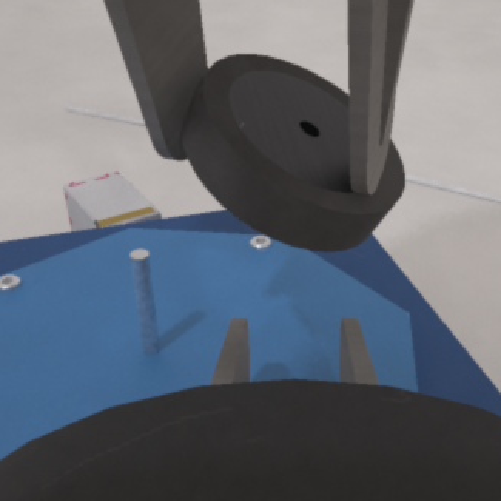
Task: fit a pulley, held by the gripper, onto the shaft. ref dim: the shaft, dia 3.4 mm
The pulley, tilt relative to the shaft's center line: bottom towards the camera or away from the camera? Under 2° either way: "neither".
away

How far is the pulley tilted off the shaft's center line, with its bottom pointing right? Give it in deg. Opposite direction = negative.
-24

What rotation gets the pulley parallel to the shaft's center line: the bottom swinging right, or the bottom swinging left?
right

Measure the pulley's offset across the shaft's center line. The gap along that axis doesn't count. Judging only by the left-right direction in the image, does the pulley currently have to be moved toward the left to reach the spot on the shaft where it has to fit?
Yes

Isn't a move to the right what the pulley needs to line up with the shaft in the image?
No
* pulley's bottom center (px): x=282, y=171
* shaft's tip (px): x=139, y=254
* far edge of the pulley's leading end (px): x=281, y=110
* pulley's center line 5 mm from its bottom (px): x=296, y=150
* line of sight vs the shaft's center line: 57°
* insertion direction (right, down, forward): [-0.02, 0.81, 0.59]
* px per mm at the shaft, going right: 5.5
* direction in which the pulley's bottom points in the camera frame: [-0.46, 0.60, 0.65]
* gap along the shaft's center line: 17 mm
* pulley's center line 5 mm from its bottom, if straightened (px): x=283, y=144
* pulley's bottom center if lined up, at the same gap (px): x=129, y=172
